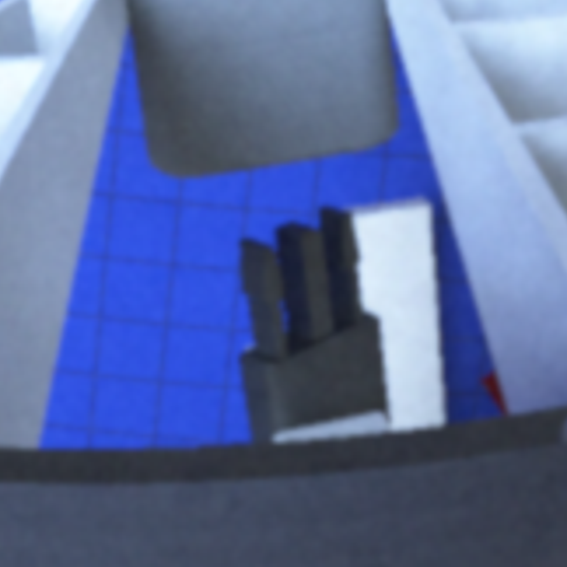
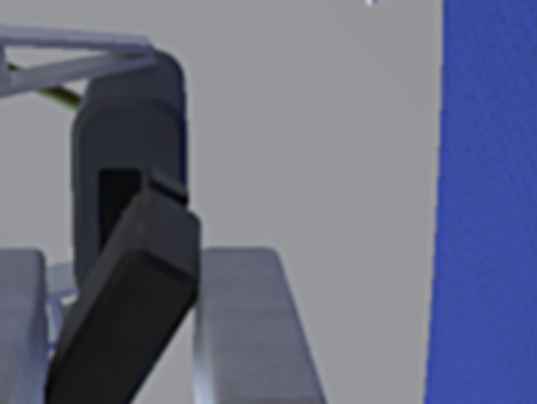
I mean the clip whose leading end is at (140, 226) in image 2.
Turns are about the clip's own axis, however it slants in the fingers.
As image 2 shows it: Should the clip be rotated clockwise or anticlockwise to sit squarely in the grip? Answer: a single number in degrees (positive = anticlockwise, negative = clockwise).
28.7

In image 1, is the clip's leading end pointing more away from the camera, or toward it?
toward

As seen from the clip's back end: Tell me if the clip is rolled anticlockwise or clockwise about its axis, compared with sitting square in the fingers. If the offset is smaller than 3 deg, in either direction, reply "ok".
clockwise

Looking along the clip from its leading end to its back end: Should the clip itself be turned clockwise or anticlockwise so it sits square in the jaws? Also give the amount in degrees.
28.7 deg clockwise
